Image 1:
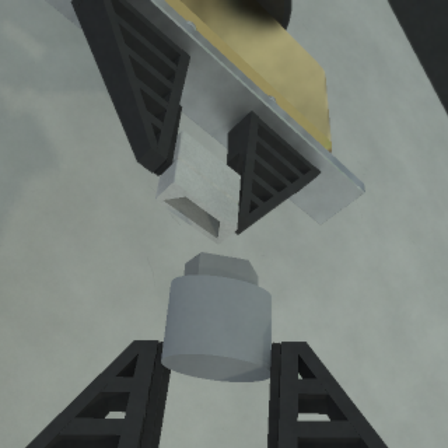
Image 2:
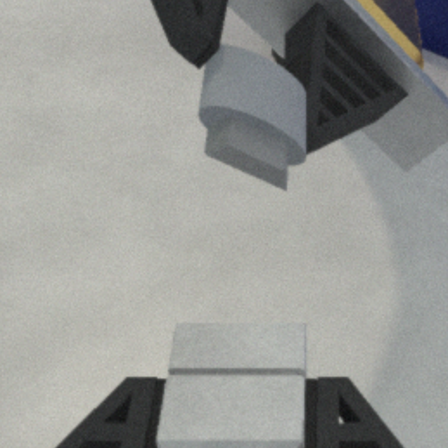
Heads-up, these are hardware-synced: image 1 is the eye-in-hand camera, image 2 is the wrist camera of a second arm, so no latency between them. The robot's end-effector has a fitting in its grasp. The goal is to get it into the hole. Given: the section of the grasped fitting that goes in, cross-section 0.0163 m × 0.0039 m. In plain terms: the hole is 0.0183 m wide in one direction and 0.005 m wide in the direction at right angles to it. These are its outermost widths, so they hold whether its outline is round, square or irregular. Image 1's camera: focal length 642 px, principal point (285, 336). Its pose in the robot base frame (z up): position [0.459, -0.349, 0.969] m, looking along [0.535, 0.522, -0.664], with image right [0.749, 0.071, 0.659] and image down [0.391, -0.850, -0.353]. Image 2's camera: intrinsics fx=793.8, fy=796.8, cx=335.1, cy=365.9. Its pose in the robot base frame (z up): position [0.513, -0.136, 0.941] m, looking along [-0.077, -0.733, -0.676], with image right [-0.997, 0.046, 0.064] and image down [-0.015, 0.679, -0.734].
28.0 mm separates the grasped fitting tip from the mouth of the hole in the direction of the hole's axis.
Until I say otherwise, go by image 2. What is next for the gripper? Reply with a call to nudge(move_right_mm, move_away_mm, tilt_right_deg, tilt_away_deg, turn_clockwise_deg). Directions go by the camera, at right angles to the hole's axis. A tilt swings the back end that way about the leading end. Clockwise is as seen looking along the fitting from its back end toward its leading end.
nudge(1.4, 13.6, 1, 0, 31)
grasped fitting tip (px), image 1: (223, 261)
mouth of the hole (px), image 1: (197, 214)
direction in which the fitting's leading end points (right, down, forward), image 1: [-0.02, -0.78, 0.62]
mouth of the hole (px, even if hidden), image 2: (242, 338)
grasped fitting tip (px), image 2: (251, 166)
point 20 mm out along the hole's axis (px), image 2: (250, 254)
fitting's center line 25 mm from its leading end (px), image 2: (257, 85)
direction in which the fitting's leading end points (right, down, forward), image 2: [0.02, 0.78, -0.62]
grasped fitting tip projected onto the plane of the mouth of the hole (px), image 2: (239, 281)
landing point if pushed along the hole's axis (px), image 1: (230, 182)
